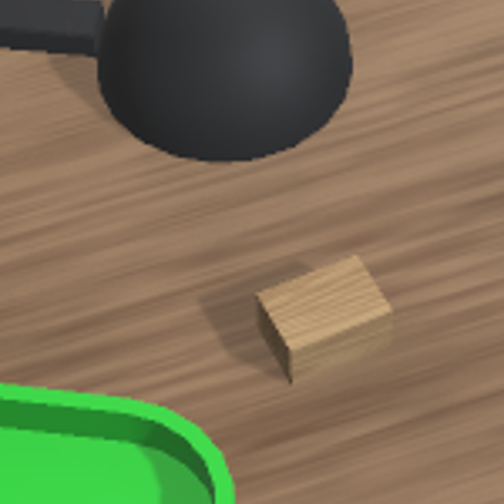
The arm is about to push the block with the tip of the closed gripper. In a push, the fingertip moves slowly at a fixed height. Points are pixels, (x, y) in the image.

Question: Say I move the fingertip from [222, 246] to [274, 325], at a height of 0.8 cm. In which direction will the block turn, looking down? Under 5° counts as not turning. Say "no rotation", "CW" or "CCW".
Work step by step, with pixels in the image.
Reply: In the image, it goes mostly down.
The center of mass is at [324, 319].
The push's line passes left of the center of mass.
Pushing down, left of the center of mass, turns it counterclockwise.
Answer: CCW
